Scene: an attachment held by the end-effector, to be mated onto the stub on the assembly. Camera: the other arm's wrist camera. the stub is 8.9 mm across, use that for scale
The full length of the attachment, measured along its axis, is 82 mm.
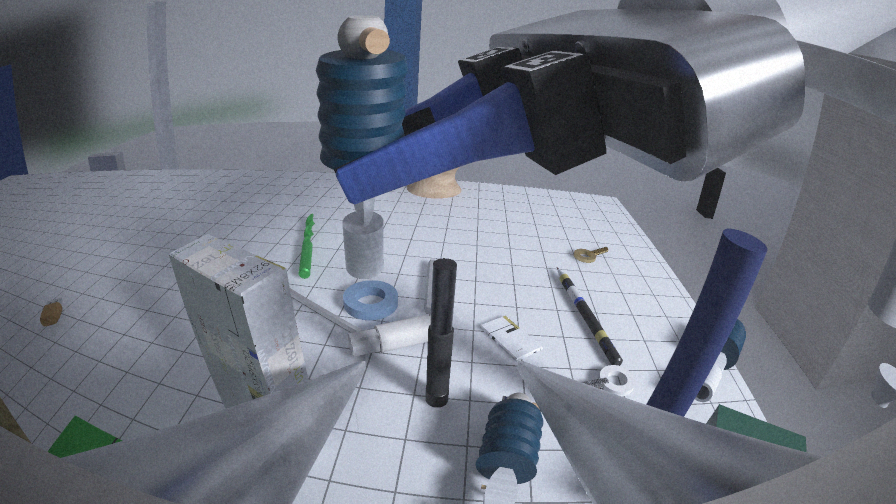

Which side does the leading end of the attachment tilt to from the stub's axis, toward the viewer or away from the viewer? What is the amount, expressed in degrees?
11 degrees away

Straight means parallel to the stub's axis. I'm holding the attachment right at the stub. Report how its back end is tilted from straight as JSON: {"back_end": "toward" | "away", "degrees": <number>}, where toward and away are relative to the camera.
{"back_end": "toward", "degrees": 11}

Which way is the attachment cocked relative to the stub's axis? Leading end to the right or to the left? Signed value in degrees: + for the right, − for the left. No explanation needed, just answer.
-1

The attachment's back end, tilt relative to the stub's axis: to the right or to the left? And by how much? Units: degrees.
1 degree right

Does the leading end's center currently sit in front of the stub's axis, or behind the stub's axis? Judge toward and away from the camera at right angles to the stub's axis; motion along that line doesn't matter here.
in front

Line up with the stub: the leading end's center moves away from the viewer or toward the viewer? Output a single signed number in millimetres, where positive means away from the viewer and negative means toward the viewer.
7

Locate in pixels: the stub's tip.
[445, 264]

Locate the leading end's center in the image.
[364, 266]

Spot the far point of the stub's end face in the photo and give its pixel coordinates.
[444, 258]

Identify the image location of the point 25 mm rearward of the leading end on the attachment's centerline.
[362, 206]

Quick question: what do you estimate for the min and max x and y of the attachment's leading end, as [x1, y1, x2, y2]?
[345, 254, 383, 279]

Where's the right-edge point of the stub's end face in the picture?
[457, 264]

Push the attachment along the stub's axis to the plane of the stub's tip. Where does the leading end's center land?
[365, 273]
